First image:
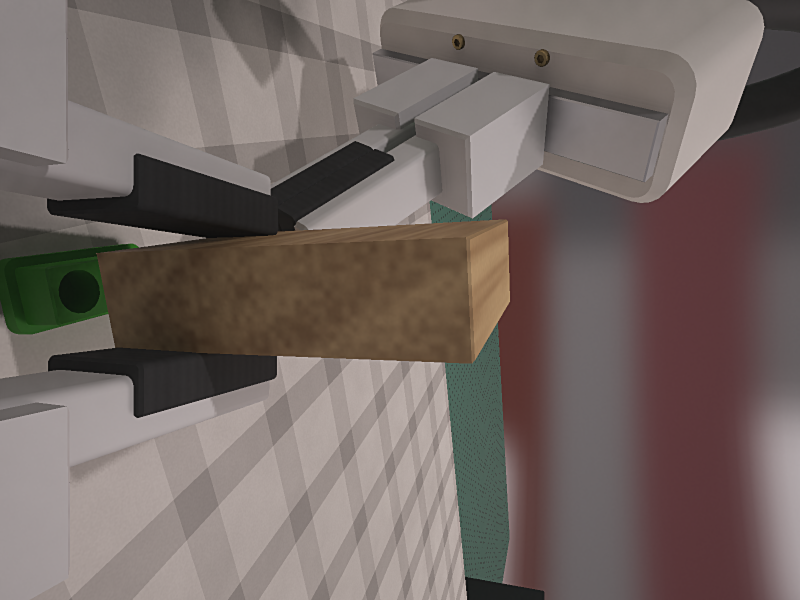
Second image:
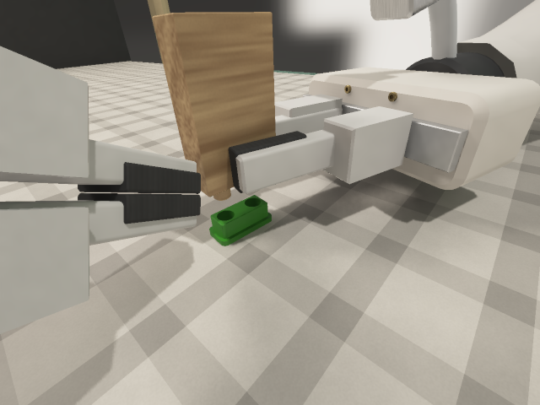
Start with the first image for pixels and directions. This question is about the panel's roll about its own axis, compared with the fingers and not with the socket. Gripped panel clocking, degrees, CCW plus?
+11°
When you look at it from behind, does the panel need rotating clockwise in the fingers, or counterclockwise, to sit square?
clockwise
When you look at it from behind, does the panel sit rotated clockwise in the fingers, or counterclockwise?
counterclockwise
